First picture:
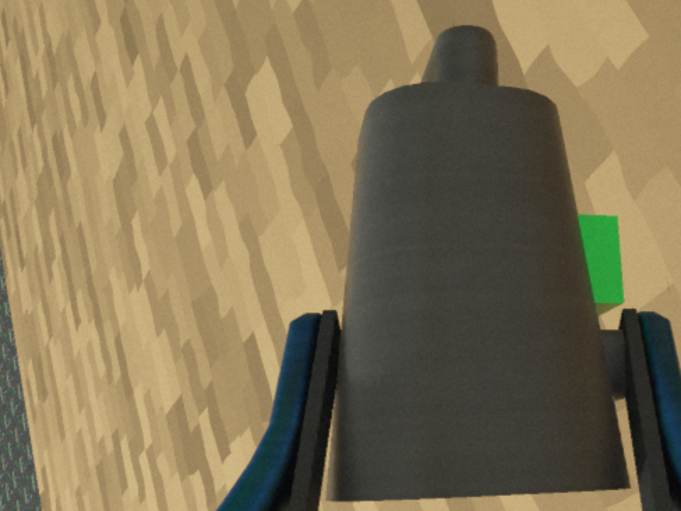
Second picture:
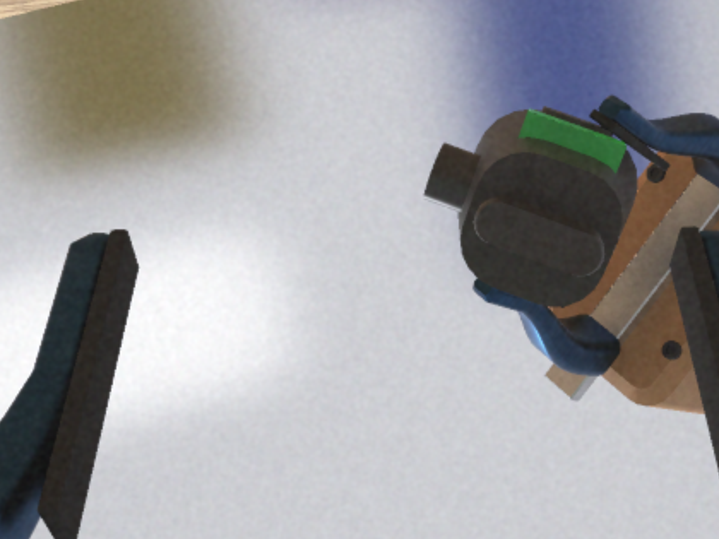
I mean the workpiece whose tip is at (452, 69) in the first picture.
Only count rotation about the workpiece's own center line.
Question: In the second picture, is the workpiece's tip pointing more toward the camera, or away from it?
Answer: toward
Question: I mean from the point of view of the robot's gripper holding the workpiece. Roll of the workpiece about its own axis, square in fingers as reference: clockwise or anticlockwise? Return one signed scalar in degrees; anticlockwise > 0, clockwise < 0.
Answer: -14.6
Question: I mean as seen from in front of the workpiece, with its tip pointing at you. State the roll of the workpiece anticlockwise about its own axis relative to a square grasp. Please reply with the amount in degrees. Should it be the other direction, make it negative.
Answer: 14.6
